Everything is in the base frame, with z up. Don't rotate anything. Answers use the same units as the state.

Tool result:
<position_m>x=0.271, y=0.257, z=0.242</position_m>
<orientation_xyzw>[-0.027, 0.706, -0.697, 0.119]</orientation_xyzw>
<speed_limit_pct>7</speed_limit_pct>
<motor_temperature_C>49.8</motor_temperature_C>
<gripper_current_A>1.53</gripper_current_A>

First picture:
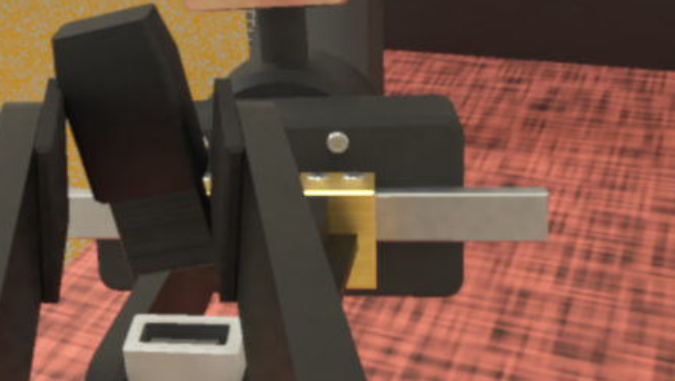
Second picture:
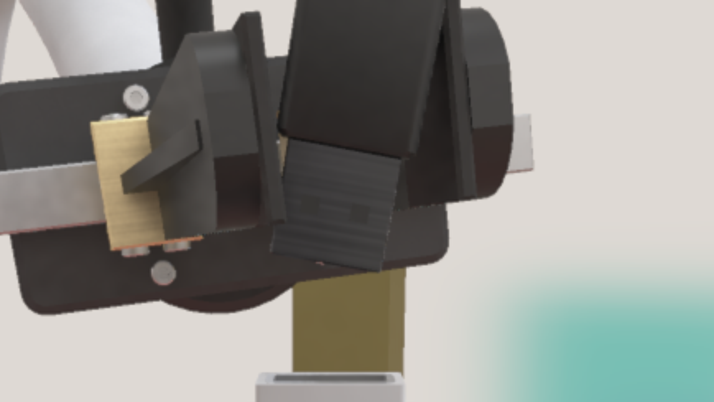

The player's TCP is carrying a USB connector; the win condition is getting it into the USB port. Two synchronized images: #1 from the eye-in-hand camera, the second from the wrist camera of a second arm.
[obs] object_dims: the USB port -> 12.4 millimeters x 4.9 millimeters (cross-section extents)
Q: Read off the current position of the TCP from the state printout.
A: x=0.271, y=0.257, z=0.242
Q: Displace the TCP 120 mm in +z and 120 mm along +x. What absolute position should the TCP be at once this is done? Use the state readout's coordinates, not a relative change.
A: x=0.391, y=0.257, z=0.362
